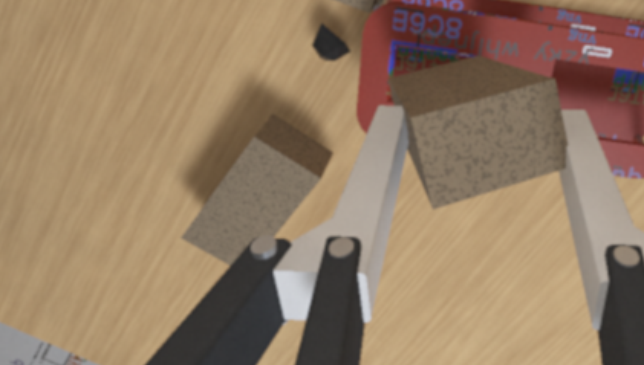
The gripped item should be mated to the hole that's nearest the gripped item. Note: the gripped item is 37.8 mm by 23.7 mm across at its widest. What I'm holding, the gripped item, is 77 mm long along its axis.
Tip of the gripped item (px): [440, 95]
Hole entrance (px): [437, 80]
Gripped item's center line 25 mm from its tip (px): [453, 106]
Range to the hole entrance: 21.8 cm
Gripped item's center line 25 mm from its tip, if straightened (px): [436, 126]
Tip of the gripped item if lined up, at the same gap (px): [434, 97]
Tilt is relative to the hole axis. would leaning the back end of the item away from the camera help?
yes
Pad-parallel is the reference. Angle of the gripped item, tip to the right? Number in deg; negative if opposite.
-14.1
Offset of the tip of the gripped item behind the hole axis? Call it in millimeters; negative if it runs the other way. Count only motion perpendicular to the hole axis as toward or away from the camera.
-1
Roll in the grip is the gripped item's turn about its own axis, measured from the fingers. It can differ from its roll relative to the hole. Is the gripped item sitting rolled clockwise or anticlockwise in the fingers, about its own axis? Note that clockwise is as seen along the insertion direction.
Anticlockwise
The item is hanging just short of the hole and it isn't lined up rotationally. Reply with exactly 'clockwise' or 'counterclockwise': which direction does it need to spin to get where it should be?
clockwise
